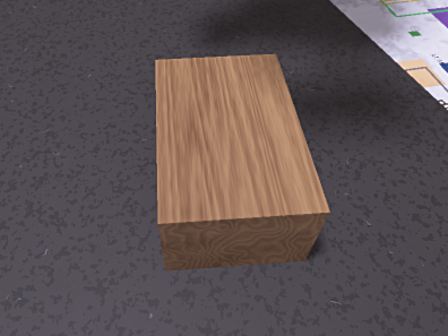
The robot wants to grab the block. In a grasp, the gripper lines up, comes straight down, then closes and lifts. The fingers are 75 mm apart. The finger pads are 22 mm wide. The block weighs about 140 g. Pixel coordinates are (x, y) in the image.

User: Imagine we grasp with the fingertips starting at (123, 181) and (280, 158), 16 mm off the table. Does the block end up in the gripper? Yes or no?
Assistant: No
